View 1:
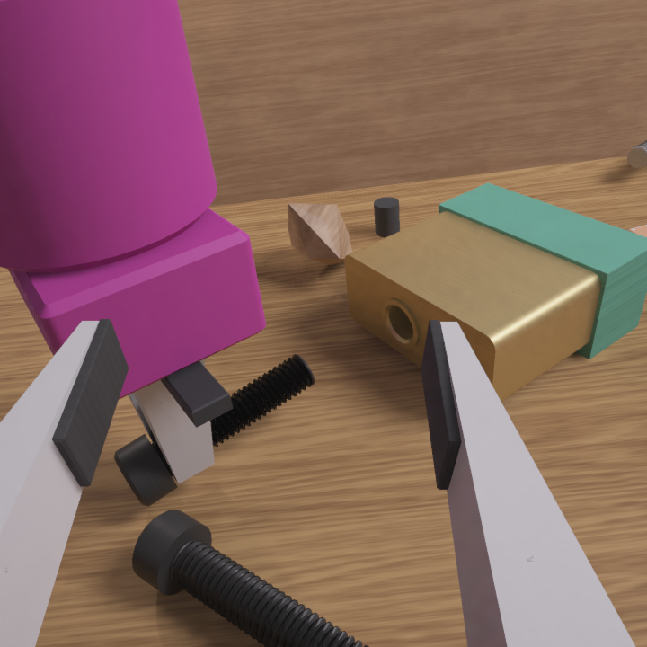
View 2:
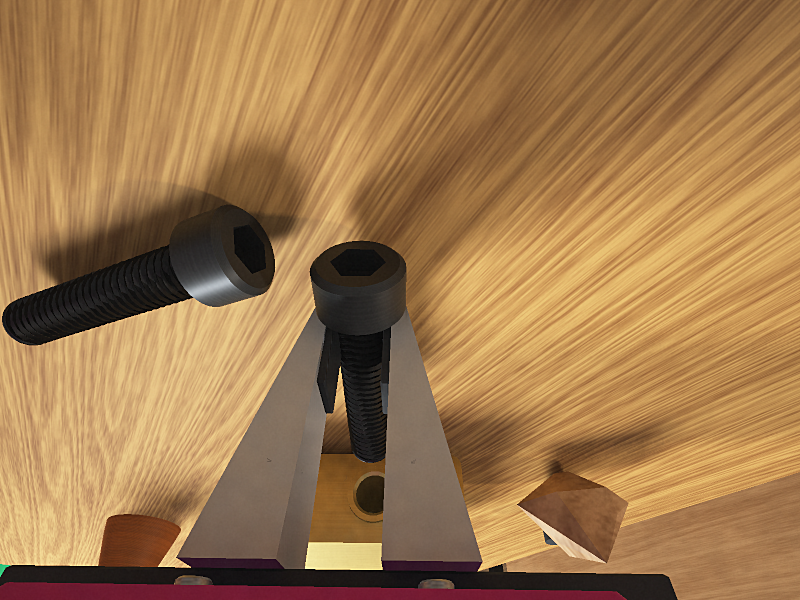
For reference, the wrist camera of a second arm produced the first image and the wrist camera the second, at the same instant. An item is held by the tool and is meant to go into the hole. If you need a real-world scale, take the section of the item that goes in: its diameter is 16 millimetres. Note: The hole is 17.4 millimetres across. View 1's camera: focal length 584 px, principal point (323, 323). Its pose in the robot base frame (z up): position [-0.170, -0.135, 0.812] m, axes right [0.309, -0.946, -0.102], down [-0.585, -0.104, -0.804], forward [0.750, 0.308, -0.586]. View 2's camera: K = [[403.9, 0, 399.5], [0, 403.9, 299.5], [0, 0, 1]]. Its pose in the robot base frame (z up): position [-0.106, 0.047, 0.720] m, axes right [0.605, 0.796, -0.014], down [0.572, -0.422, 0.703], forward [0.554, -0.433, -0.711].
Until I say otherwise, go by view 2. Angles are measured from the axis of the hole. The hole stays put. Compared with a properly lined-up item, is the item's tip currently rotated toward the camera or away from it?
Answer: The tip is rotated 6° toward the camera.

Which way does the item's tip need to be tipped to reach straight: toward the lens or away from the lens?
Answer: Away from the lens, by 6°.

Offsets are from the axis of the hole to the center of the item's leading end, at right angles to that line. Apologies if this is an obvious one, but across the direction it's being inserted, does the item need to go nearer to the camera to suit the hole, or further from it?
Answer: further

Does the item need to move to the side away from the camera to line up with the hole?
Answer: Yes

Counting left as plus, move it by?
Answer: 1.8 mm

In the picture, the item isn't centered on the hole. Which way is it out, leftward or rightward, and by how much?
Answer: Rightward, 1.8 mm

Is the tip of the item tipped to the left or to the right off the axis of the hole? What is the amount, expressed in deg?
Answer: Left, 2 degrees

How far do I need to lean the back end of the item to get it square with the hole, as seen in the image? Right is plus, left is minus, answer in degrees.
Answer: -2°
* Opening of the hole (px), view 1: (398, 324)
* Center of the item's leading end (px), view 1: (304, 369)
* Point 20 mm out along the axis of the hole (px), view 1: (365, 342)
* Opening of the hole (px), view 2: (374, 492)
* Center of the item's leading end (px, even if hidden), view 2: (371, 444)
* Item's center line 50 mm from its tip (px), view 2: (364, 353)
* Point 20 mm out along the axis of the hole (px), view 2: (371, 475)
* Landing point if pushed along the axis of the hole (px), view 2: (378, 495)
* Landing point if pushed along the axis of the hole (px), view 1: (395, 320)

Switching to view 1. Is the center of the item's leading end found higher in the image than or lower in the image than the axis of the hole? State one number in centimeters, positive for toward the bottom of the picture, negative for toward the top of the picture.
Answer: -0.22

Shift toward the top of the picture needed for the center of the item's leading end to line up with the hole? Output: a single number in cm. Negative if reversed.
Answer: -0.22
